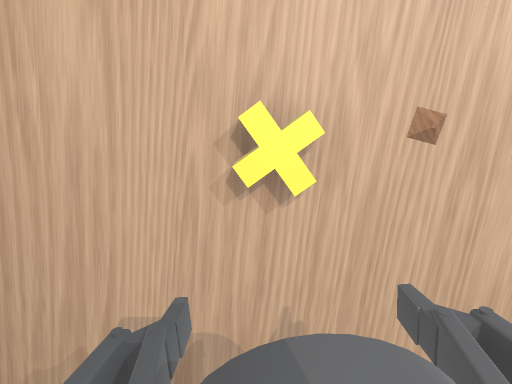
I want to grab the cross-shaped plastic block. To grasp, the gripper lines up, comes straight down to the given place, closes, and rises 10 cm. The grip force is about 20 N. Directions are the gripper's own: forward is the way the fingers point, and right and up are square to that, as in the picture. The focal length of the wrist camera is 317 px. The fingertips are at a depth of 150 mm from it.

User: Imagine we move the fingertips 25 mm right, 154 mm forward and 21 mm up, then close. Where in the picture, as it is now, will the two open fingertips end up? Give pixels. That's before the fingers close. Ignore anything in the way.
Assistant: (249, 195) and (354, 188)

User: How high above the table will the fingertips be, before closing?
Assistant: 11 mm

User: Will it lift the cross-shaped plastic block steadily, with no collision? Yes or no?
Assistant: No

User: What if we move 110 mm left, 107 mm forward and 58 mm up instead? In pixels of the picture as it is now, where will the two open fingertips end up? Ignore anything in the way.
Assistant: (71, 173) and (196, 164)

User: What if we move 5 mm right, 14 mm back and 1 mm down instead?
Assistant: (193, 334) and (422, 321)
